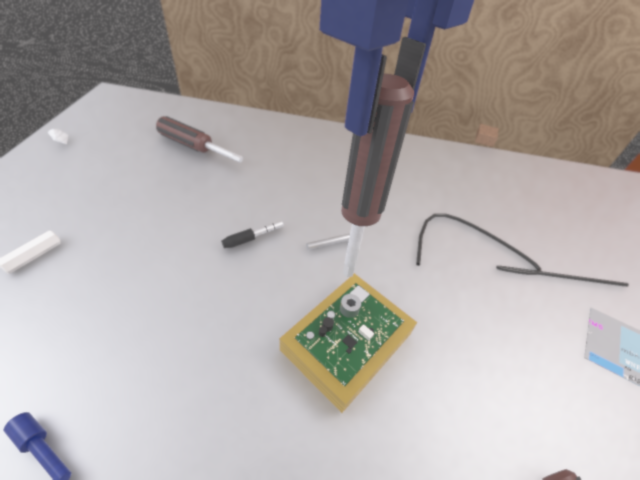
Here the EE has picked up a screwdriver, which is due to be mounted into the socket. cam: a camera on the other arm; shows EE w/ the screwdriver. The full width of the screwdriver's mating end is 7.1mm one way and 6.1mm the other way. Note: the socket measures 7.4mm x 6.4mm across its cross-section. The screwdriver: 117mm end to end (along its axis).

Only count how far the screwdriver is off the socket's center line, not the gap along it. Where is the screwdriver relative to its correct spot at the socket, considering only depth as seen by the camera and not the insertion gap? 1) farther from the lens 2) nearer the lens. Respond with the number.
2
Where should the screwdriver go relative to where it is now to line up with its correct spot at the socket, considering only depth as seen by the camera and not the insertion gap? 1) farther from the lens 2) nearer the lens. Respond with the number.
1
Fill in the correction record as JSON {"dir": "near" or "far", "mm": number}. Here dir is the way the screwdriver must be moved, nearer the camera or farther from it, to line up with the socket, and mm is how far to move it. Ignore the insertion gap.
{"dir": "far", "mm": 7.6}
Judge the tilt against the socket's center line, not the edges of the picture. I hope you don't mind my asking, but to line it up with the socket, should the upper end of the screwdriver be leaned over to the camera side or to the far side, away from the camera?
Camera side
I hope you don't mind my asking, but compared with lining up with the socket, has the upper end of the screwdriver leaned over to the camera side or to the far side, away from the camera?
Far side
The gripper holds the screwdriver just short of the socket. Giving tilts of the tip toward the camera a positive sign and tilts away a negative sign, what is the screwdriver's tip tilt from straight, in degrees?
+3°
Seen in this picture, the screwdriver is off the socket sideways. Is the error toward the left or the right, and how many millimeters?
Toward the left, 6.7 mm
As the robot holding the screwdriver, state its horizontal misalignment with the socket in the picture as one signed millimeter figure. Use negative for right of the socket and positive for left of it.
+6.7 mm
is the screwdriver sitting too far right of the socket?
no
